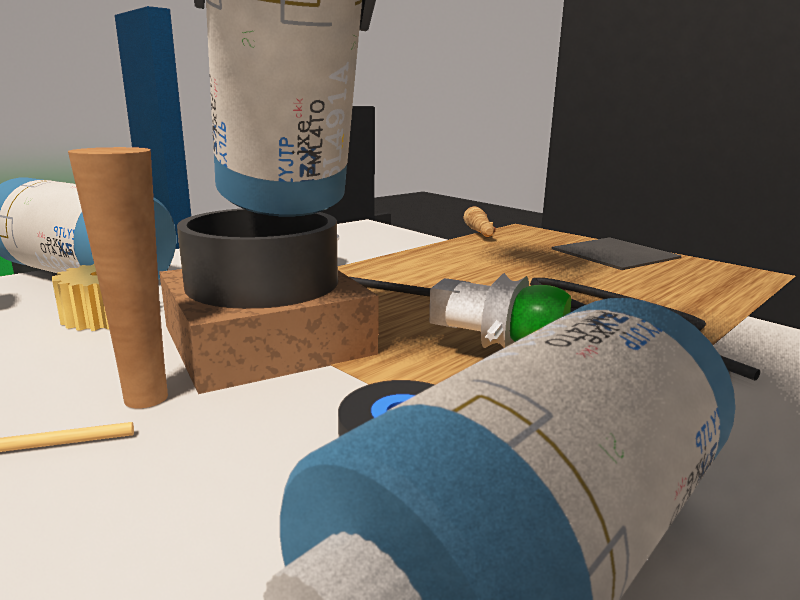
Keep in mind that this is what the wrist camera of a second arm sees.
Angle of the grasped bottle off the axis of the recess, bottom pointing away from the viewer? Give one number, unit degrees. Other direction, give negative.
17
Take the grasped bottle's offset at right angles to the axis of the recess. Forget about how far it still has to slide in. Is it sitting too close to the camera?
No
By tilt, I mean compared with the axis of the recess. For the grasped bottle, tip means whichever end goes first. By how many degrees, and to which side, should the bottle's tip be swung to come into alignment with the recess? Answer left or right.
3 degrees, right
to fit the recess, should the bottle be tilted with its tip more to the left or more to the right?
right
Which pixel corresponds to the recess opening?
(259, 221)
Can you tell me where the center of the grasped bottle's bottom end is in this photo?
(281, 188)
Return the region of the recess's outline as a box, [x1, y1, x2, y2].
[186, 208, 328, 237]
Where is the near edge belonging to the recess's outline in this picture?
(258, 237)
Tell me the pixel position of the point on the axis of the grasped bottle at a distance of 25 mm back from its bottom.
(282, 132)
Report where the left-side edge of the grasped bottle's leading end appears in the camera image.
(220, 186)
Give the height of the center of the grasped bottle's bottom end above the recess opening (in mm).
13.1
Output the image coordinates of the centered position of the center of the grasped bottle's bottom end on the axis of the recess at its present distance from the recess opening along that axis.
(257, 191)
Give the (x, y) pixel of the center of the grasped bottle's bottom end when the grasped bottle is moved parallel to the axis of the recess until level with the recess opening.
(282, 218)
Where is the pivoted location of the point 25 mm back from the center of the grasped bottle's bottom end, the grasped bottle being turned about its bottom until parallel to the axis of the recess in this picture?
(278, 128)
